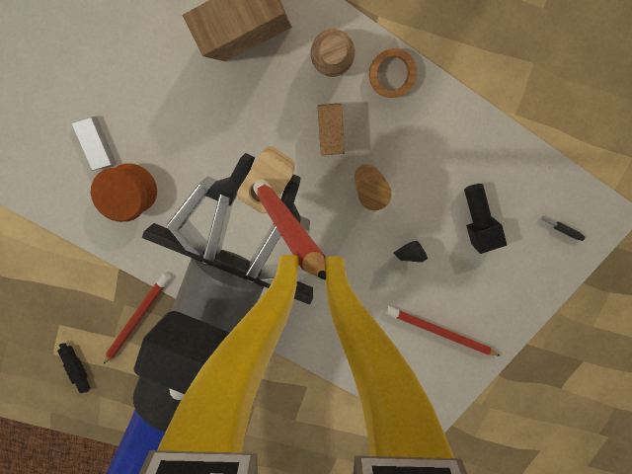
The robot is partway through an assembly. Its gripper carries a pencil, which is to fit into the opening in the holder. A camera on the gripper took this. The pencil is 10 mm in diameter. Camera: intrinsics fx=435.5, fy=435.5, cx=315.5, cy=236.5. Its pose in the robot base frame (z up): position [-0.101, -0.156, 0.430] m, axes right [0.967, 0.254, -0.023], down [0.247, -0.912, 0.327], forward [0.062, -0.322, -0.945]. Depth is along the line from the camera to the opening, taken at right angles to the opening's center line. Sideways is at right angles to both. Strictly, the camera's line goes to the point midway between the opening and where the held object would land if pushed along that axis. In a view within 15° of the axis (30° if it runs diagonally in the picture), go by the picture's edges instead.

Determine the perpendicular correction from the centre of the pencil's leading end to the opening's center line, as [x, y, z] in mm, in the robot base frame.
[0.4, -4.3, 0.0]

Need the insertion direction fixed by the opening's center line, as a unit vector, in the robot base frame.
[-0.02, 0.00, -1.00]

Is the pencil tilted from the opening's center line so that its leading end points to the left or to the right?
left

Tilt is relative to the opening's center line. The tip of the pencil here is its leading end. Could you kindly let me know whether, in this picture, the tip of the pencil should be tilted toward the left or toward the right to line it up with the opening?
The tip should be tilted toward the right.

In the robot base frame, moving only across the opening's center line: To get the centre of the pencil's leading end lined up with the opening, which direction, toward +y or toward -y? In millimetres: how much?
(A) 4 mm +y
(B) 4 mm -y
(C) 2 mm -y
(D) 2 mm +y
B

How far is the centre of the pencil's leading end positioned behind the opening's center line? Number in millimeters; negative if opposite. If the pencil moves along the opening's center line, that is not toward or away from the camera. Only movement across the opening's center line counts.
-4

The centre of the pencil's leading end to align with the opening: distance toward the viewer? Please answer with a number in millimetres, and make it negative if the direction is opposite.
-4

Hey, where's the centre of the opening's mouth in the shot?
(260, 192)

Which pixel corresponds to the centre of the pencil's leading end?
(260, 186)

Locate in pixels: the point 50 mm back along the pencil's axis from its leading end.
(275, 207)

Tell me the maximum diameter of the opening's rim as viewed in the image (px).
20 px

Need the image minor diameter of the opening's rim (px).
19 px

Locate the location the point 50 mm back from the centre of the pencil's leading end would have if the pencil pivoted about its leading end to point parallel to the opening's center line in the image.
(249, 208)

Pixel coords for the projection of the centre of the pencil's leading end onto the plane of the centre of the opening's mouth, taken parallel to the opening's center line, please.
(261, 186)
